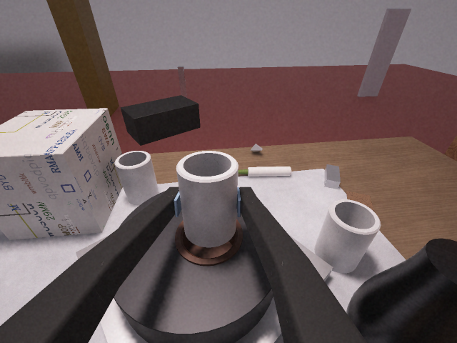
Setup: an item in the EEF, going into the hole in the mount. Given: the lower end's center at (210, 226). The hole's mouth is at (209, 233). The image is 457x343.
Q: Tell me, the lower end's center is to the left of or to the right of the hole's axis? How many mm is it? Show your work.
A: Lower end at (210, 226), hole at (209, 233)
Gap along the axis ≈ 8.1 mm
Pushed straight in, it lands at (210, 233)
Its miss has a component of 1.6 px to the right
Scale that way ≈ 1.33 px/mm
Offset = 1.6 / 1.33 = 1.2 mm
=> Right, 1.2 mm

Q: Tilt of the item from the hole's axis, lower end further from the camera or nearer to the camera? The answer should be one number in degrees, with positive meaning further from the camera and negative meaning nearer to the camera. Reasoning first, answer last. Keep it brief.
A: If it were straight, the item would be seen about 41° from end-on
It's seen about 45° from end-on
Its back end leans 45 - 41 = 4° further from the camera, so its lower end points nearer to the camera
=> -4

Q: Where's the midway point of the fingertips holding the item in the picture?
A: (210, 194)

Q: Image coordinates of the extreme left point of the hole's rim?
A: (182, 235)

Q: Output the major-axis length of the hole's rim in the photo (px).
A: 54 px

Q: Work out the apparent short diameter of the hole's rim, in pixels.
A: 43 px

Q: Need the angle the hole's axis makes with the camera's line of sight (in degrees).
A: 39°

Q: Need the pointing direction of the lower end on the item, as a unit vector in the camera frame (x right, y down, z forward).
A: [-0.01, 0.85, 0.52]
